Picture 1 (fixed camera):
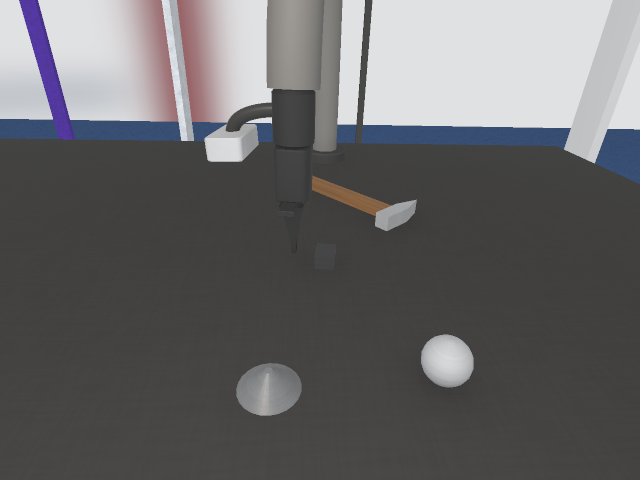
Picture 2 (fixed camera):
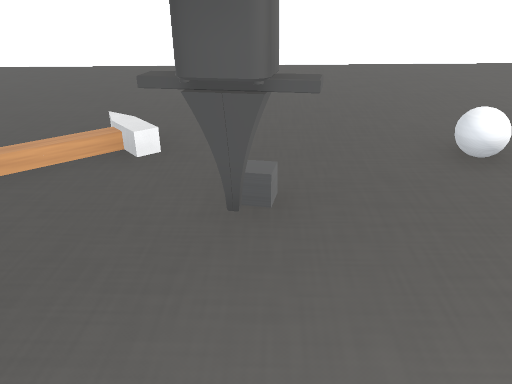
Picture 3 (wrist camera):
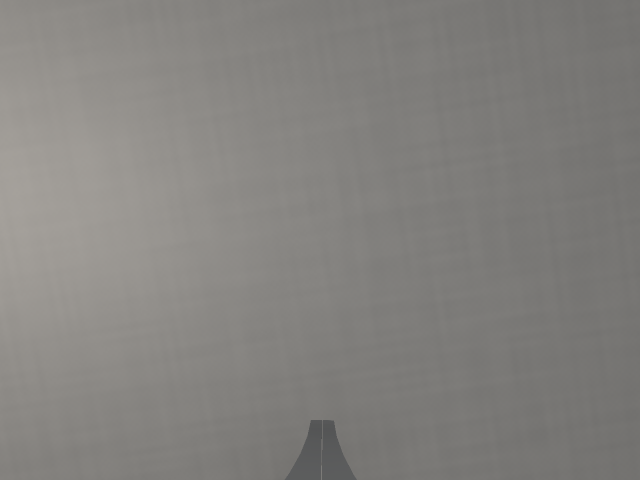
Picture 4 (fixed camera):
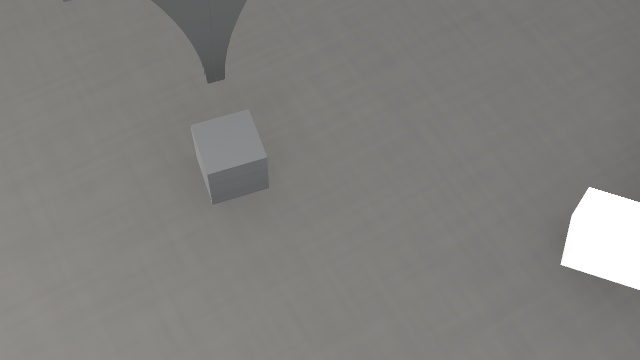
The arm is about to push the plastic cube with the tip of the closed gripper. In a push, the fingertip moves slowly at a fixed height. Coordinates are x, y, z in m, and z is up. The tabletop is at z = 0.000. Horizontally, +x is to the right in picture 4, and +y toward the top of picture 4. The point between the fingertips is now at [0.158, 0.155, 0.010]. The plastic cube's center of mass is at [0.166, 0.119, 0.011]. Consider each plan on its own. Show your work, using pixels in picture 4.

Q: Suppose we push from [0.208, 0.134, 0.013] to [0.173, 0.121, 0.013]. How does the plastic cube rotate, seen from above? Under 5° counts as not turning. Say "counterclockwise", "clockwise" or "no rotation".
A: Center of mass: [230, 157]
Path: [347, 120] to [249, 148]
The line of the push goes through the center of mass.
That leaves almost no lever to turn it.
Answer: no rotation

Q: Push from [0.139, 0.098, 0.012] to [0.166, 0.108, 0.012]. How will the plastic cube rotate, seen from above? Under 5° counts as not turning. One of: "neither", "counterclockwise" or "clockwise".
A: Center of mass: [230, 157]
Path: [147, 204] to [229, 180]
Looking along the push, its line passes 0.010 m right of the center of mass.
Pushing on the right turns it counterclockwise.
Answer: counterclockwise

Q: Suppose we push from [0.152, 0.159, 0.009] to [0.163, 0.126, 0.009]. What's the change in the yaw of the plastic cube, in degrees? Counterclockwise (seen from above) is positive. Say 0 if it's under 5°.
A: Center of mass: [230, 157]
Path: [199, 71] to [224, 143]
The line of the push goes through the center of mass.
That leaves almost no lever to turn it.
Answer: 0

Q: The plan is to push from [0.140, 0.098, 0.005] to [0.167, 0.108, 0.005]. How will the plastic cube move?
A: Center of mass: [230, 157]
Path: [153, 213] to [233, 190]
Looking along the push, its line passes 0.010 m right of the center of mass.
Pushing on the right turns it counterclockwise.
Answer: It slides, and turns counterclockwise by about 35° (seen from above).

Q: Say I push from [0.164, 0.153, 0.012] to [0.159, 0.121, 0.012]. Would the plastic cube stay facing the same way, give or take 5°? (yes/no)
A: Center of mass: [230, 157]
Path: [229, 80] to [210, 149]
Looking along the push, its line passes 0.007 m right of the center of mass.
Pushing on the right turns it counterclockwise.
Answer: no
